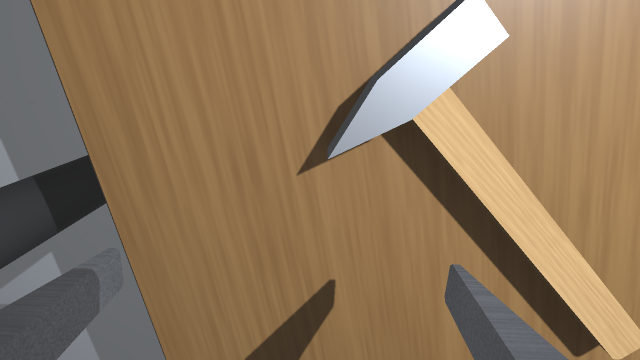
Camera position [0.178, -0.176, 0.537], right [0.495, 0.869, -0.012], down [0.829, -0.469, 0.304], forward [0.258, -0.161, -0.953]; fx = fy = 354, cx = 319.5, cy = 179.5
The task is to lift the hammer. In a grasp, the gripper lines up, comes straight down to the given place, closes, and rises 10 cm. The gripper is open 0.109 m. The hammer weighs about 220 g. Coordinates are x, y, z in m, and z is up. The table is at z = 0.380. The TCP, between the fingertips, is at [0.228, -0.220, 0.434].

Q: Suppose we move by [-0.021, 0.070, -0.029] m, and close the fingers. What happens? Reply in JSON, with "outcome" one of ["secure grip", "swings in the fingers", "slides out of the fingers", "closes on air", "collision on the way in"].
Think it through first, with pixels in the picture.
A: Open fingertips: [276, 97] and [574, 111]
Their height above the table: 0.026 m
Way in: clear.
Between the pads: nothing. They close 0.005 m short of it.
Answer: {"outcome": "closes on air"}
